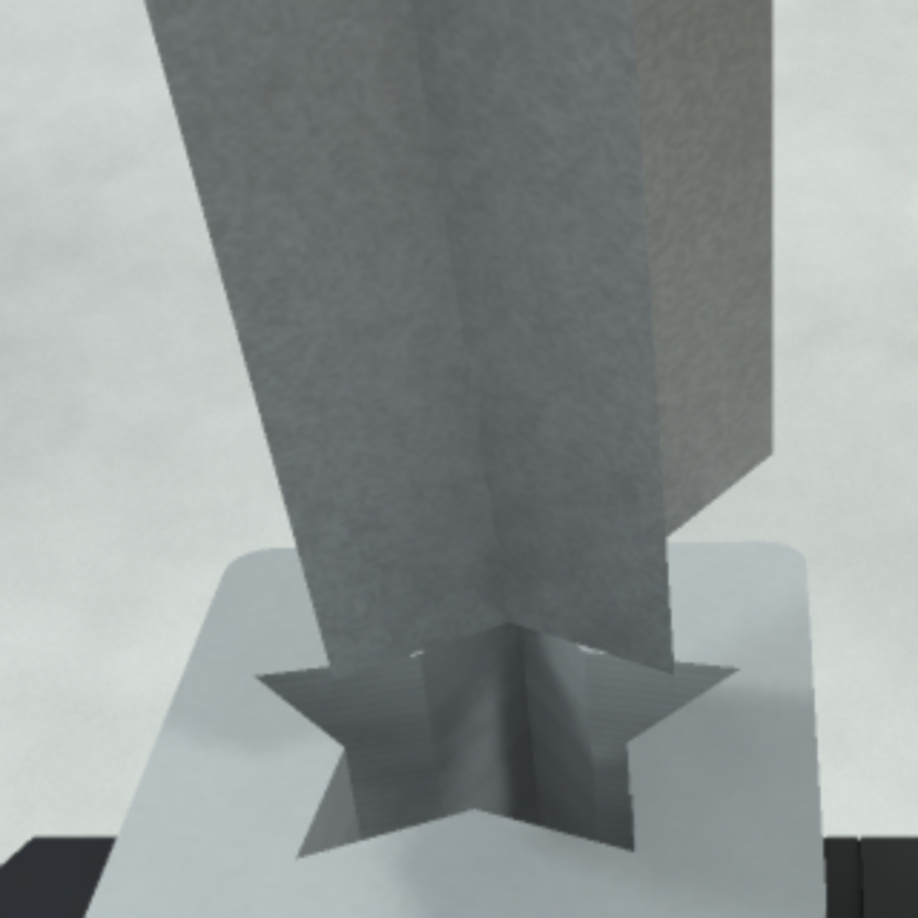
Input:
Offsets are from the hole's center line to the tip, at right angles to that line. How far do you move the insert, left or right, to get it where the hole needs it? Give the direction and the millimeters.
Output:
2.5 mm left
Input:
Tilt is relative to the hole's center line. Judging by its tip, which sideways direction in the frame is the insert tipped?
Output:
Right
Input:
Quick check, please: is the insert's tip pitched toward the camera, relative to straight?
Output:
No
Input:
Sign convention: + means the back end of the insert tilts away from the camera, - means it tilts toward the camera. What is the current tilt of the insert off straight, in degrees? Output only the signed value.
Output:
-14
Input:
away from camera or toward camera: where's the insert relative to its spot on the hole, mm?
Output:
away from camera, 2.5 mm
